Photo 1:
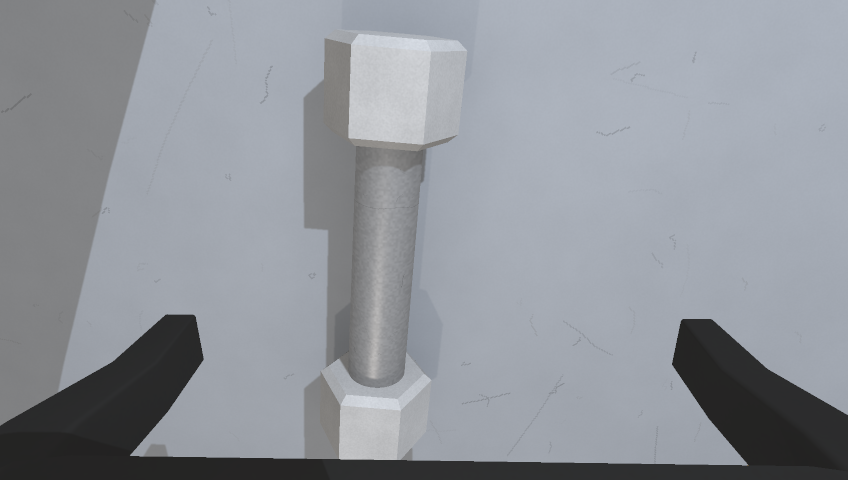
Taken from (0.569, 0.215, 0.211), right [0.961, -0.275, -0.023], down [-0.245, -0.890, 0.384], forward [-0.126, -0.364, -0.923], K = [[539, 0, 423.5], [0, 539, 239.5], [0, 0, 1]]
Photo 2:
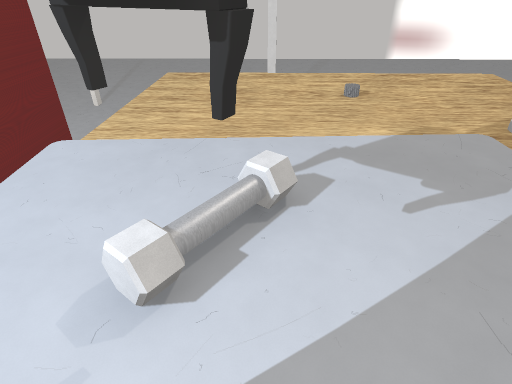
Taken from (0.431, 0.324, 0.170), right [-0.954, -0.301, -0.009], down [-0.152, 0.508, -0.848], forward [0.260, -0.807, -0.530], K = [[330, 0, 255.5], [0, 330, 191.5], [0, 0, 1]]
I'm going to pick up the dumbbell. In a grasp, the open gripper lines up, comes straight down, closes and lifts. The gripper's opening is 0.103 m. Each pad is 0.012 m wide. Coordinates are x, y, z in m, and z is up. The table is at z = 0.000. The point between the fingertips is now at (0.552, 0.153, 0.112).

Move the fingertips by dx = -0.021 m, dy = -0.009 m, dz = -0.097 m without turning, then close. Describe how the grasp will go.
It's held firmly, and lifts cleanly.

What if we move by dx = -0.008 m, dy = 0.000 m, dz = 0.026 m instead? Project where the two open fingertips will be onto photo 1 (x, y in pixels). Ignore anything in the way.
(97, 429) and (688, 437)

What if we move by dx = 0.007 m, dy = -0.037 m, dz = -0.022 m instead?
(310, 399) and (682, 404)
